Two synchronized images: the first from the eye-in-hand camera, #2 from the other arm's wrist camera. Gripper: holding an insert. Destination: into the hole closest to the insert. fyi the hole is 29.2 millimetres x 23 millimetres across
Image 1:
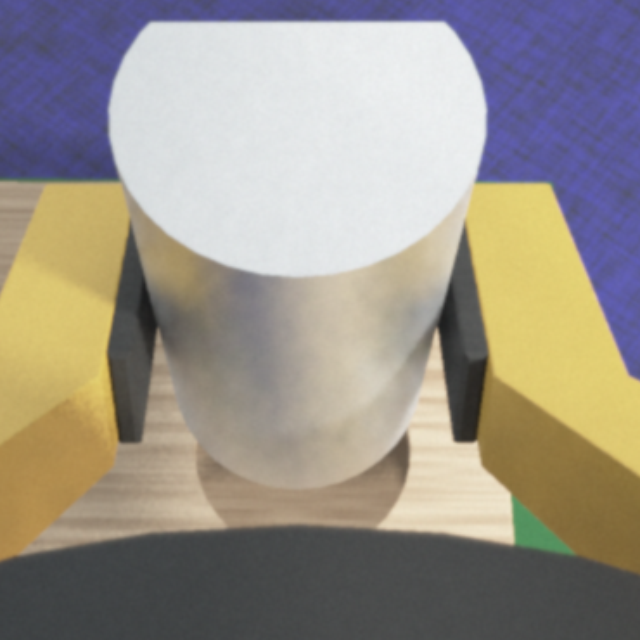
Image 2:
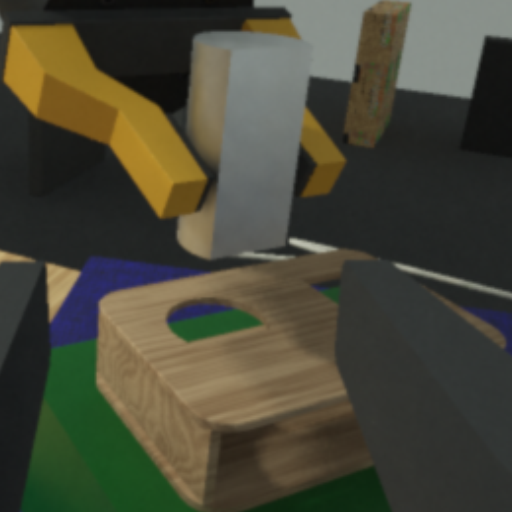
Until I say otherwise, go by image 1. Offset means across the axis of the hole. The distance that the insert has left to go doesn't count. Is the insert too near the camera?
No
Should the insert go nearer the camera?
Yes
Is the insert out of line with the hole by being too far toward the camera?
No
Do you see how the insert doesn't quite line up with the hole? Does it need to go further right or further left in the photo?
It needs to go further right.
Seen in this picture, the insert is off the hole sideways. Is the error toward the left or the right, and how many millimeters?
Toward the left, 1 mm
